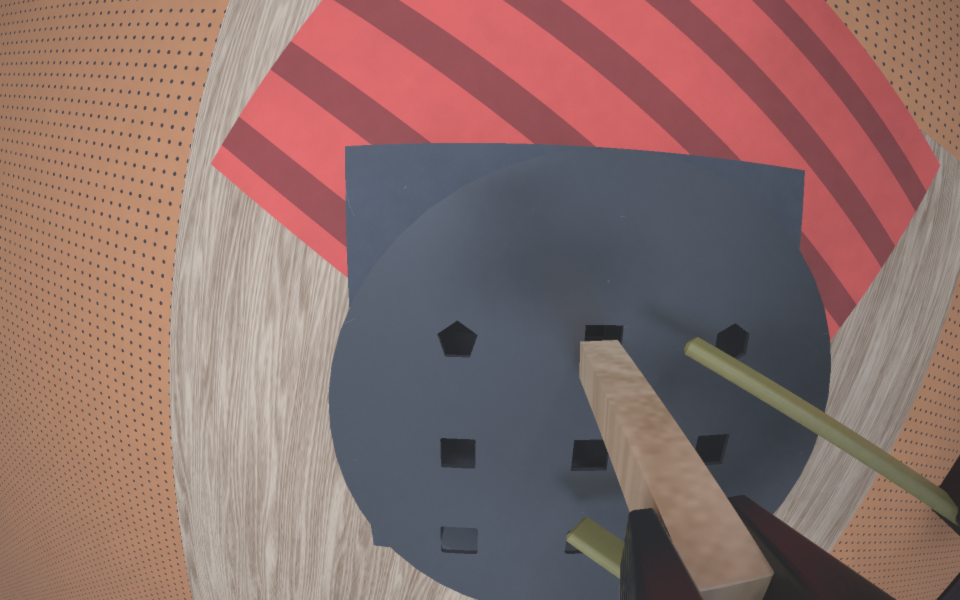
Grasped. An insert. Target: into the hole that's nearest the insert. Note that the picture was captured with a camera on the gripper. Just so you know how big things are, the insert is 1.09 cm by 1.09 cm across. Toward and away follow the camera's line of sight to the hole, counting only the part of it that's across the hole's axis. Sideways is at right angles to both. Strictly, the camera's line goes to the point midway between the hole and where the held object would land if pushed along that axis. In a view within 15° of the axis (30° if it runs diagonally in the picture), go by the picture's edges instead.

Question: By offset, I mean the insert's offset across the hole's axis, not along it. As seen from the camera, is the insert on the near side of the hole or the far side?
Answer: far
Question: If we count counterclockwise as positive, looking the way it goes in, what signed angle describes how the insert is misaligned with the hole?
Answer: 3°
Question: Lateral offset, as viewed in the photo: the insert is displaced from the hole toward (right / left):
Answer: Left
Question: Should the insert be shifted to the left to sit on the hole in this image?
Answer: No
